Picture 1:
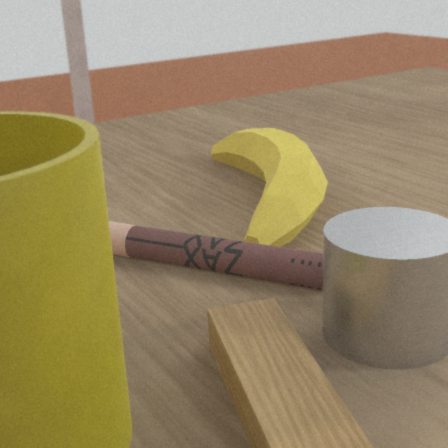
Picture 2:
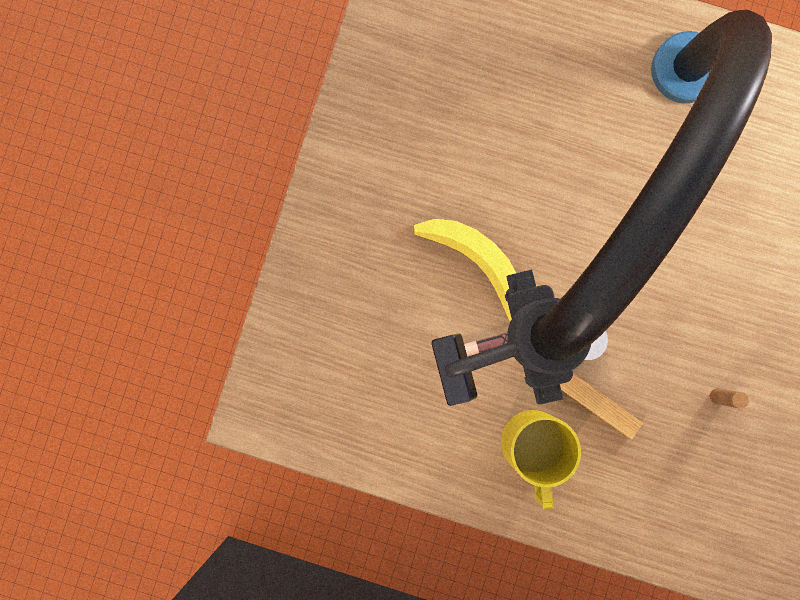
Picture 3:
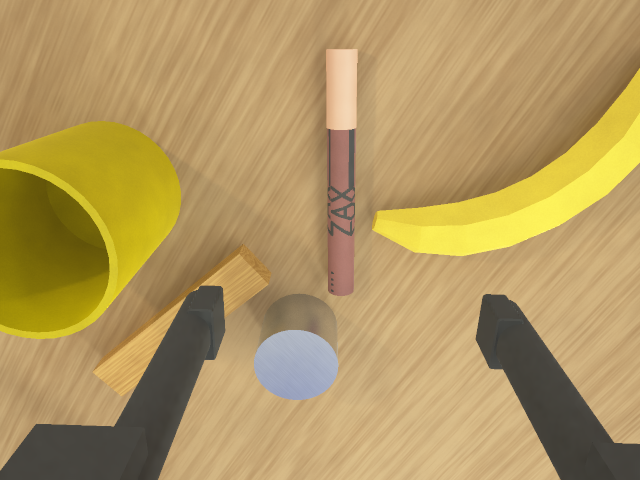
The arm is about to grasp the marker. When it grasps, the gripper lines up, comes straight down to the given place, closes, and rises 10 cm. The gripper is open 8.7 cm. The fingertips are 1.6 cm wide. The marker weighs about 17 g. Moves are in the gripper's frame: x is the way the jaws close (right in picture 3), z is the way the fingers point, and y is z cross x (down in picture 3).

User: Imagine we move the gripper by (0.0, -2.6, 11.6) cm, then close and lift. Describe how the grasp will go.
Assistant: The fingers miss it, and close on air.

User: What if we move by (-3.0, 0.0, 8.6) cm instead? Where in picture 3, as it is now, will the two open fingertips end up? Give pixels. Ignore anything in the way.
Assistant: (199, 221) and (371, 226)

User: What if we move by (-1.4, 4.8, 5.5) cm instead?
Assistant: (222, 338) and (402, 344)

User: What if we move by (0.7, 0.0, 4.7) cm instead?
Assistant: (262, 254) and (464, 260)

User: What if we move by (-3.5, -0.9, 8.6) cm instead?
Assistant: (187, 204) and (362, 209)
